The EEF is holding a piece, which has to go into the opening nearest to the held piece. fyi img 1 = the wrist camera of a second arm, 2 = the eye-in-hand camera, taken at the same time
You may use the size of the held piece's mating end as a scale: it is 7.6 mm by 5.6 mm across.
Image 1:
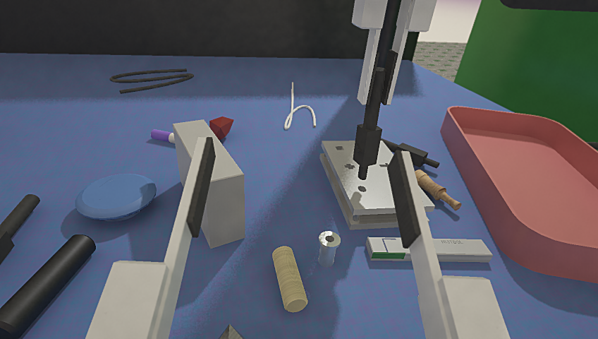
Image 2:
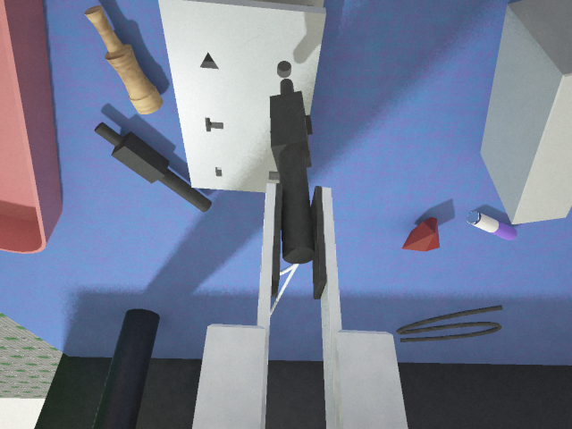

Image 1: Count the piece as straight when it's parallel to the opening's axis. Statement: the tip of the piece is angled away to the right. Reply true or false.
true

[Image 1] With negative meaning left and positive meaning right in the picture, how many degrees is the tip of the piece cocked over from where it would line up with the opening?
3°

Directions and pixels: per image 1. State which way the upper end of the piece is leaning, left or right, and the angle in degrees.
Left, 3 degrees

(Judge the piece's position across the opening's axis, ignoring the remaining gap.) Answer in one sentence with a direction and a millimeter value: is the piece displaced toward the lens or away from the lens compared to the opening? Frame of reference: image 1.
It is displaced 0.8 mm away from the lens.

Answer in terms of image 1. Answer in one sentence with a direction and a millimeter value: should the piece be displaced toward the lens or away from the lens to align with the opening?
It should be displaced 0.8 mm toward the lens.

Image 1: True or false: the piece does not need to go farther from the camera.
True

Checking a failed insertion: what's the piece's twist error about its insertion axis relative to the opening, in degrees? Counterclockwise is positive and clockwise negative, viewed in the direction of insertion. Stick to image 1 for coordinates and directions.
15°

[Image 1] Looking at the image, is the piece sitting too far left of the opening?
Yes

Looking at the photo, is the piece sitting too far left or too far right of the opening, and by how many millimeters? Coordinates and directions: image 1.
Too far left, 2.0 mm

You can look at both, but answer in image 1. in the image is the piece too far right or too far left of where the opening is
too far left

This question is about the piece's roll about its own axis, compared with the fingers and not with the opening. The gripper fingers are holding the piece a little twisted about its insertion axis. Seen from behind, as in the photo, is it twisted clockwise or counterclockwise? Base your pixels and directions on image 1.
Counterclockwise

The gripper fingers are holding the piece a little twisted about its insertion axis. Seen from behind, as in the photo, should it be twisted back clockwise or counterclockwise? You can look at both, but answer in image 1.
Clockwise

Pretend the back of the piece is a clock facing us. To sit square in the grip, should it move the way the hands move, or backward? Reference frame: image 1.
It should move the way the hands move, 15°.
